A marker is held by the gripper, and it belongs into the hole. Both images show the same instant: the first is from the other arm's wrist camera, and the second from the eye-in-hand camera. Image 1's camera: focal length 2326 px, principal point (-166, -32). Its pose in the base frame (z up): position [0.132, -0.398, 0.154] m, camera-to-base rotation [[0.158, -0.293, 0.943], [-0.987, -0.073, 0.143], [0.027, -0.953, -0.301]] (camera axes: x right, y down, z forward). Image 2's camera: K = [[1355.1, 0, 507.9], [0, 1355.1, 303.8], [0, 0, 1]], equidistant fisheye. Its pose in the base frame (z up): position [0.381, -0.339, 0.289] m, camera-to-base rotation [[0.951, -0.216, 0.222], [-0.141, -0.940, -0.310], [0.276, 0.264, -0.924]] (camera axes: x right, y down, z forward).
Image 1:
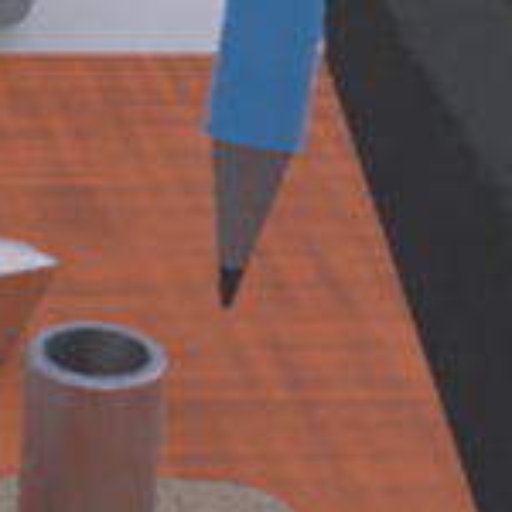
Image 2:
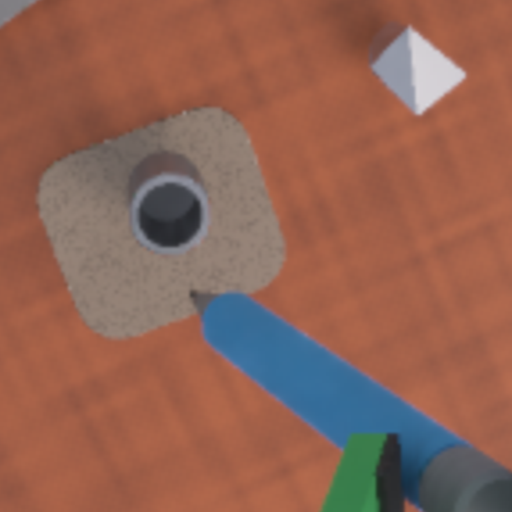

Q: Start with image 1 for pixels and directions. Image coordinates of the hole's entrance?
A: (96, 352)
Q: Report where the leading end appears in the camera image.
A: (225, 307)
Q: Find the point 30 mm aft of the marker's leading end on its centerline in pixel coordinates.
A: (268, 51)
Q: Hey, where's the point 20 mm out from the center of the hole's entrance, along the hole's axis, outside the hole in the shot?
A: (107, 193)
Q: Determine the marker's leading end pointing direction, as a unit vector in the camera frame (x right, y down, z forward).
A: [-0.16, 0.99, 0.02]
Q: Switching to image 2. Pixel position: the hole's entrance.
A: (170, 215)
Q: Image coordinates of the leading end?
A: (192, 293)
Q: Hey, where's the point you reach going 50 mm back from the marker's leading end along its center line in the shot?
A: (304, 376)
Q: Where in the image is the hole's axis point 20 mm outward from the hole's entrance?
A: (174, 238)
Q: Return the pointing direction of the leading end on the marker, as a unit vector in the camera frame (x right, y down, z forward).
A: [-0.56, -0.27, 0.79]
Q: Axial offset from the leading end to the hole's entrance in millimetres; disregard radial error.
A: 6.7 mm
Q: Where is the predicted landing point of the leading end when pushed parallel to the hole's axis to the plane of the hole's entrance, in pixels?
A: (190, 284)
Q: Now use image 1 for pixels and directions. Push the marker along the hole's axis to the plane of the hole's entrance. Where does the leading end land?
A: (220, 360)
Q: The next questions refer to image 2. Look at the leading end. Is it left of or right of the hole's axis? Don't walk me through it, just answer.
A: Right
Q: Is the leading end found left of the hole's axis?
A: No
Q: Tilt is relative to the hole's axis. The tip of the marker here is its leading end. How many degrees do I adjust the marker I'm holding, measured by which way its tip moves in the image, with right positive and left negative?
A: 18°
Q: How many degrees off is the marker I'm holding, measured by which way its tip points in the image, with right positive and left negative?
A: -18°
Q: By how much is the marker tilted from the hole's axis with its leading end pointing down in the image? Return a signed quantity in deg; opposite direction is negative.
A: -3
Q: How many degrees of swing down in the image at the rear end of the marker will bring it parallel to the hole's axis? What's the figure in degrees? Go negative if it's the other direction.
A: -3
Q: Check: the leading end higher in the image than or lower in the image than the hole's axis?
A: Lower
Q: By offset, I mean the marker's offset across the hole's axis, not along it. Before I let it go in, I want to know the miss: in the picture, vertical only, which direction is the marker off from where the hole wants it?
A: Down
